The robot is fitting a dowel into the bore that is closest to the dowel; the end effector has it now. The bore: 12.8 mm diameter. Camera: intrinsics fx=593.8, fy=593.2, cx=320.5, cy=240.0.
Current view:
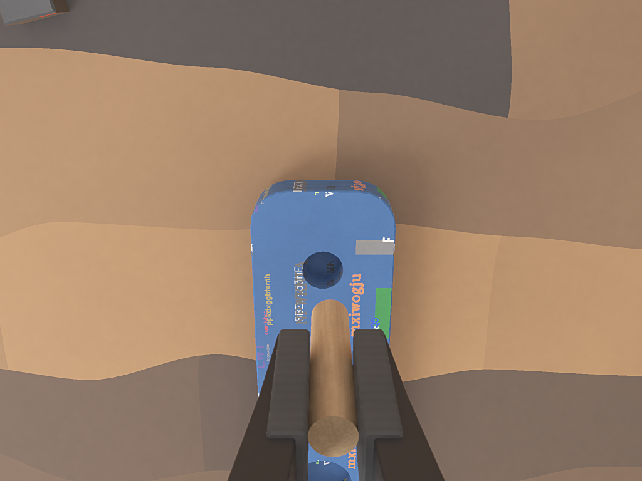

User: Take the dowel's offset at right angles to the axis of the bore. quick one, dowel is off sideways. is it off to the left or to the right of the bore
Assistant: to the right

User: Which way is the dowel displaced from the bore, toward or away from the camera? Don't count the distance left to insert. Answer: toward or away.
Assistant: toward
